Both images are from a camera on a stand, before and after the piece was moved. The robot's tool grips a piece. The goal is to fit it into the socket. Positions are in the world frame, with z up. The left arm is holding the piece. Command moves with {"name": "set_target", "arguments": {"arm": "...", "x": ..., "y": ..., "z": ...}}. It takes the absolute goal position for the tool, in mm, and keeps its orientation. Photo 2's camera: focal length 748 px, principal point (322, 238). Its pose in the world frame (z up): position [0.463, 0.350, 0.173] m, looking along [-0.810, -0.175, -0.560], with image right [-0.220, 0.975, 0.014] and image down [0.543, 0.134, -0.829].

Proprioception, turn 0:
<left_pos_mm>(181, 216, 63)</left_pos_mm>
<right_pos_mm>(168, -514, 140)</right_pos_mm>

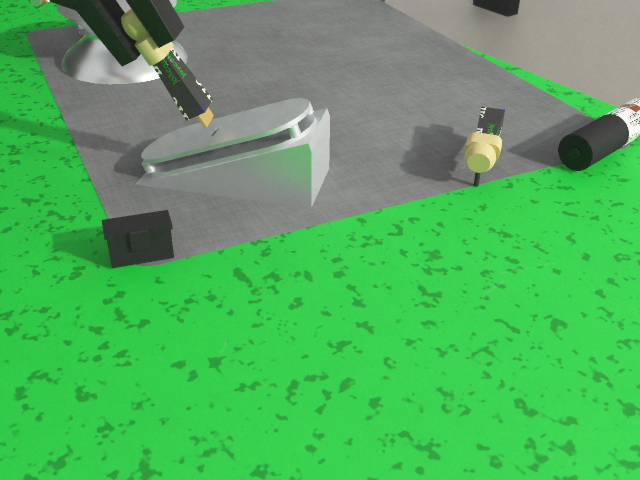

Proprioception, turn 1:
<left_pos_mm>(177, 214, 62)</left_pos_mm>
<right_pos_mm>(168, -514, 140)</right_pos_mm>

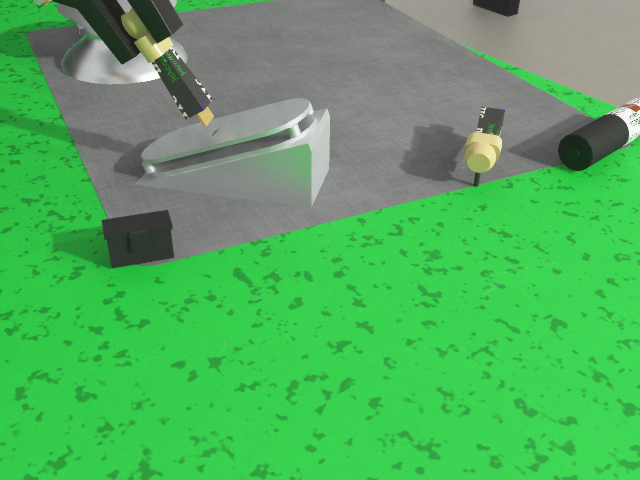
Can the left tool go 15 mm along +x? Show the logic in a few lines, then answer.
Now at (177, 214, 62)
Move by (15, 0, 0)
x: 177 + 15 = 192
y: 214 + 0 = 214
z: 62 + 0 = 62
=> {"name": "set_target", "arguments": {"arm": "left", "x": 192, "y": 214, "z": 62}}
